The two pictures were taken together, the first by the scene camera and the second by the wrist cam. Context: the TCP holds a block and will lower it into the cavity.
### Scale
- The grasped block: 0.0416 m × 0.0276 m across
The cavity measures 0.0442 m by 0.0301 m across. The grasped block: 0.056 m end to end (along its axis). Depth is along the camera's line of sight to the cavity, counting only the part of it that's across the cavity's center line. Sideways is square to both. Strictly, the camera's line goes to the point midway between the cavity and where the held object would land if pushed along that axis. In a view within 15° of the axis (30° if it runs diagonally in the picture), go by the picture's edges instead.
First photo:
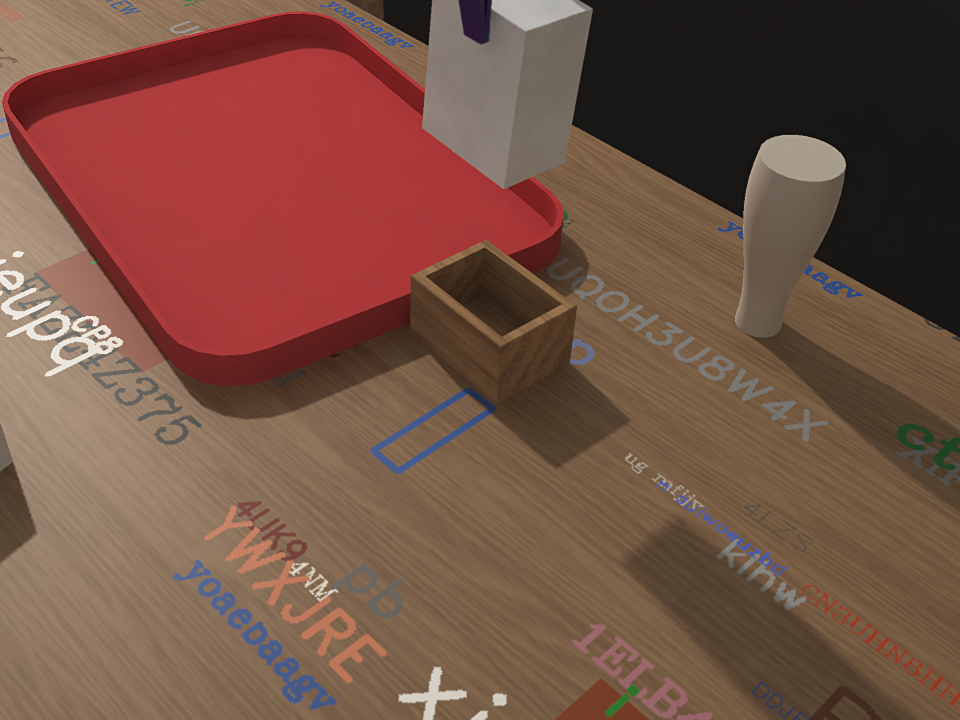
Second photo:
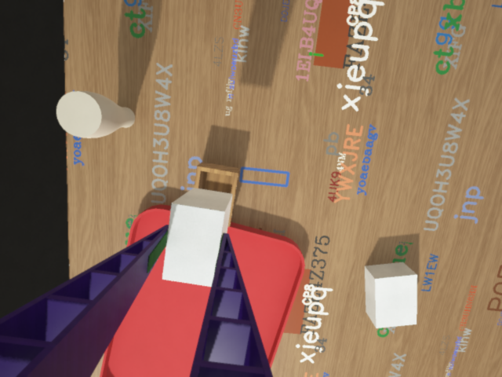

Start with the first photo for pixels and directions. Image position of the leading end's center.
(492, 145)
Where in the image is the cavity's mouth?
(493, 290)
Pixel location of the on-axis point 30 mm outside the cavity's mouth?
(497, 224)
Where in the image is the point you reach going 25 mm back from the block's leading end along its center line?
(501, 80)
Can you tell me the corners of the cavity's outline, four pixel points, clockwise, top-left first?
(425, 276), (485, 247), (562, 304), (501, 336)
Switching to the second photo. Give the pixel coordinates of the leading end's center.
(209, 219)
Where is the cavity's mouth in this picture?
(213, 197)
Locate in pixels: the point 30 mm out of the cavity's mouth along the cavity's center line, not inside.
(209, 205)
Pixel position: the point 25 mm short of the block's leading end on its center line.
(203, 229)
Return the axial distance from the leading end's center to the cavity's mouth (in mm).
64.7 mm
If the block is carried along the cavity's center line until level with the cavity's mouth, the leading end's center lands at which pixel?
(218, 197)
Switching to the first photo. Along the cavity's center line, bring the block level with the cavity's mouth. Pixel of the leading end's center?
(484, 294)
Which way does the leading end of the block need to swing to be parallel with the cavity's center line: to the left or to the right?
Right
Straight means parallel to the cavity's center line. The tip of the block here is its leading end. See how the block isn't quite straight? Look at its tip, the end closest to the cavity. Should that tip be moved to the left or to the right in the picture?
Right
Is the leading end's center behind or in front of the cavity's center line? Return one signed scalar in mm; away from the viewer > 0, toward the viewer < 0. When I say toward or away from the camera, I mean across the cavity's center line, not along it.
-3.1
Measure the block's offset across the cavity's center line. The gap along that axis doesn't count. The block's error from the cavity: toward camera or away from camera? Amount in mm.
Toward camera, 3.1 mm.
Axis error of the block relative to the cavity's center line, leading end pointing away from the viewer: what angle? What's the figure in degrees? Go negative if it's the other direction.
1.5
